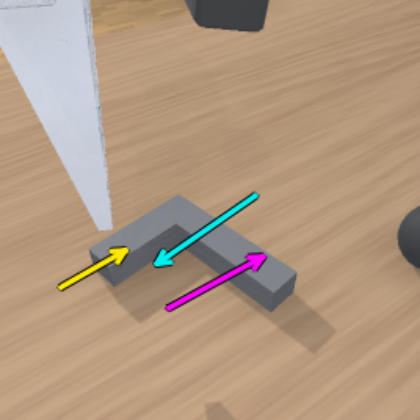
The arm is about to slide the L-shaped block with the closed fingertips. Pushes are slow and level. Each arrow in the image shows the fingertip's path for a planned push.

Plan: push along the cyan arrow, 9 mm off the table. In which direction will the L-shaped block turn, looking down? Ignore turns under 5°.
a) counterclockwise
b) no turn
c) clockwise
a
